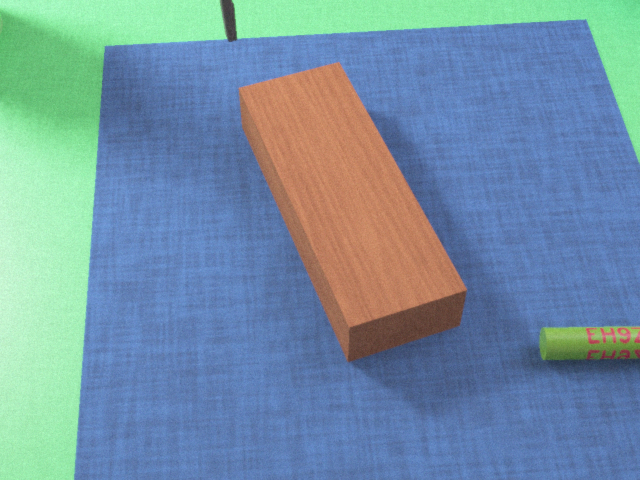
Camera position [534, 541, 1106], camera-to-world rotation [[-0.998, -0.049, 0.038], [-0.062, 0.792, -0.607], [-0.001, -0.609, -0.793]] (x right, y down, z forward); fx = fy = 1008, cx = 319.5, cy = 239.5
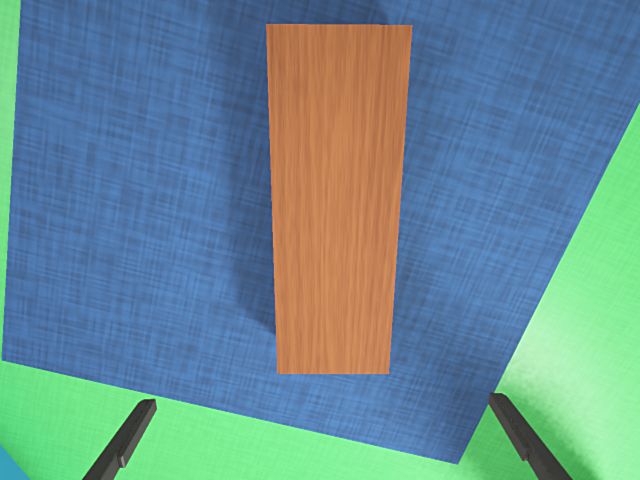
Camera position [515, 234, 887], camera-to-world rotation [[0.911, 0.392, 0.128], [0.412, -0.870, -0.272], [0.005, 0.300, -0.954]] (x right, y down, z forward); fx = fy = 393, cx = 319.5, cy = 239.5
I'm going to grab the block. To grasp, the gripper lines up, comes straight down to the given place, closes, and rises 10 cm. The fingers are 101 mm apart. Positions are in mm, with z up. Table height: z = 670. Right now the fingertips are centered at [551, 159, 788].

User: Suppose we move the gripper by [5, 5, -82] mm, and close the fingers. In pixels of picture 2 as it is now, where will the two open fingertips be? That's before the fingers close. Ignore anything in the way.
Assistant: [233, 285] and [434, 282]

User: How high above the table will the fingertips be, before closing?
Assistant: 35 mm

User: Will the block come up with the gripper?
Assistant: No.
